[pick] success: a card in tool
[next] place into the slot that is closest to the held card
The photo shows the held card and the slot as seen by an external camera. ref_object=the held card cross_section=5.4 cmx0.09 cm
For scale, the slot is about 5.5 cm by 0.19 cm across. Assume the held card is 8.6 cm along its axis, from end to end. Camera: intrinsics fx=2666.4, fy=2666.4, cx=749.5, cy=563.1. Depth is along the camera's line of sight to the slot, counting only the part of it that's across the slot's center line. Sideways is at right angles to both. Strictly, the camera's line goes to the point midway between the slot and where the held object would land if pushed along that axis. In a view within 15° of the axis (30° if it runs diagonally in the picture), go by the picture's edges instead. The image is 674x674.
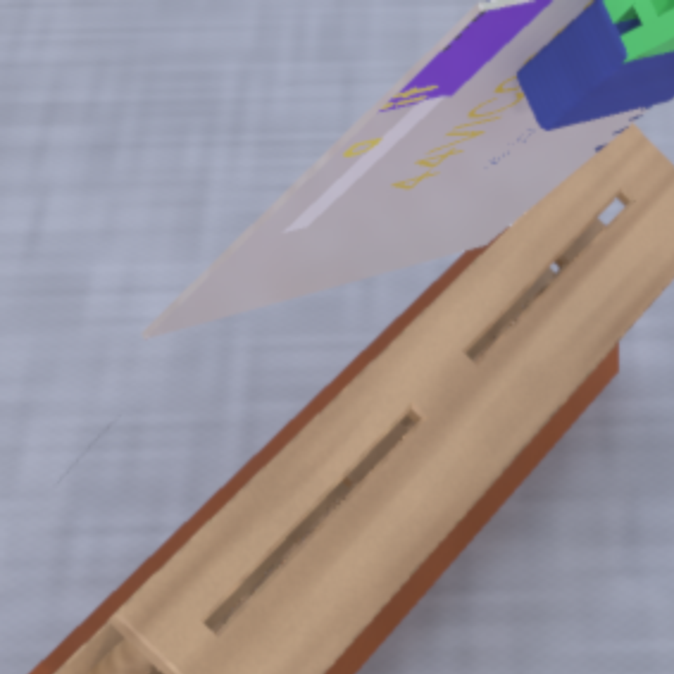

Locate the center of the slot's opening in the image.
(321, 512)

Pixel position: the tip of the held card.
(321, 287)

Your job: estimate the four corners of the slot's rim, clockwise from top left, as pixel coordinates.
(412, 407), (422, 417), (218, 629), (207, 618)

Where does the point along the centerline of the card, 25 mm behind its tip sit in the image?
(411, 207)

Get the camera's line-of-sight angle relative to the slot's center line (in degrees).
44°

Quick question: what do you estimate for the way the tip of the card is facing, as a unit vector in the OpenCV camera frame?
[-0.56, 0.31, 0.77]

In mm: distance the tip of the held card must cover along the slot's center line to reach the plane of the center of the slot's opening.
23 mm

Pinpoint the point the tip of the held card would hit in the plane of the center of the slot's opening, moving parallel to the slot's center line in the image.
(234, 379)

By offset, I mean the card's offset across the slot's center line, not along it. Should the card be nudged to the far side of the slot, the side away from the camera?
No

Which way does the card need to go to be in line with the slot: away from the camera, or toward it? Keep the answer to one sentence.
It needs to go toward the camera.

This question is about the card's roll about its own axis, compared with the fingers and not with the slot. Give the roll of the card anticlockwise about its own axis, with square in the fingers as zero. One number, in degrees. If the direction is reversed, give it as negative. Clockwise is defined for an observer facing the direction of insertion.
0

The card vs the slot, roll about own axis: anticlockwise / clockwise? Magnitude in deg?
Clockwise, 22°

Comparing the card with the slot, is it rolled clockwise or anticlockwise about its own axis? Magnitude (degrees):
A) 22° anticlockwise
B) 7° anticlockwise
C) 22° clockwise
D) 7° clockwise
C

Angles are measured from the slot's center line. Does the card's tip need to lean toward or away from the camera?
It needs to lean toward the camera.

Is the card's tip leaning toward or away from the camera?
It's leaning away from the camera.

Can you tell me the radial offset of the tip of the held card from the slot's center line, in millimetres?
22 mm
